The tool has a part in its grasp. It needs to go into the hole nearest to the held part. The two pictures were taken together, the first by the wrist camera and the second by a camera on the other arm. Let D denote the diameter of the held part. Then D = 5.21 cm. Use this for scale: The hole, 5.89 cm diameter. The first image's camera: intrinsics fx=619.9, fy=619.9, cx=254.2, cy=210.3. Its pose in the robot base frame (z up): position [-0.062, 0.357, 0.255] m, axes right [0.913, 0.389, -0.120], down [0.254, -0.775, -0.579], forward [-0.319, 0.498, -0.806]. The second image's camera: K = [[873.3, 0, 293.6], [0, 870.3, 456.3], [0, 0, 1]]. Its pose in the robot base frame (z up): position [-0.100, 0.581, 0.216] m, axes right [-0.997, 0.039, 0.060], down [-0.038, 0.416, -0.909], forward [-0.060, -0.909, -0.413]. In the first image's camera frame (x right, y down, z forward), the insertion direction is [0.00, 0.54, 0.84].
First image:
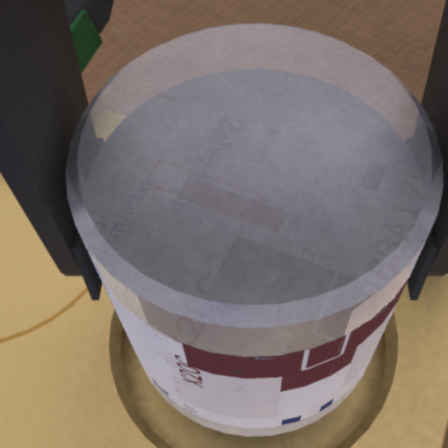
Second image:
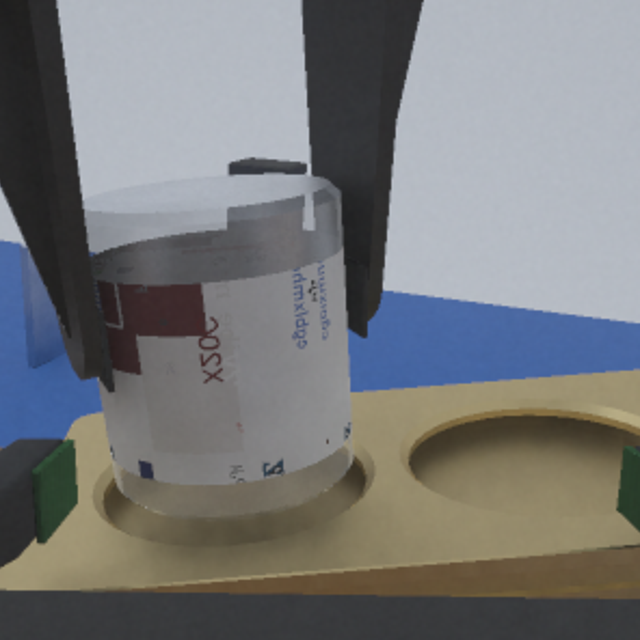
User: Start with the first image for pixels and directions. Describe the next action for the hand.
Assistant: It's lined up and straight, so guide it straight in.
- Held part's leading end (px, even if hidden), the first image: (254, 314)
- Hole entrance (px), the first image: (253, 328)
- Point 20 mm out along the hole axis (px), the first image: (253, 288)
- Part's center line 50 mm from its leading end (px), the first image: (254, 181)
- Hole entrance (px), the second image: (234, 474)
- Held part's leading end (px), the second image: (235, 468)
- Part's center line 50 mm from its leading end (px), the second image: (210, 239)
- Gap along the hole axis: 2 mm
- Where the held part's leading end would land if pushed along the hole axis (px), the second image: (236, 478)
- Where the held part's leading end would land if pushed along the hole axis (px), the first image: (254, 318)
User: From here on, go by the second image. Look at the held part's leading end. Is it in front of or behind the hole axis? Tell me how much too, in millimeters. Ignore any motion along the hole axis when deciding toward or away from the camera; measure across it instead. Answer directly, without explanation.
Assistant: In front, 2 mm
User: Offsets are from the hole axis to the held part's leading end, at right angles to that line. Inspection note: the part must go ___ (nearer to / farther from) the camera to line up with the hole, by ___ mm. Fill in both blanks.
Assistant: Farther from, 2 mm
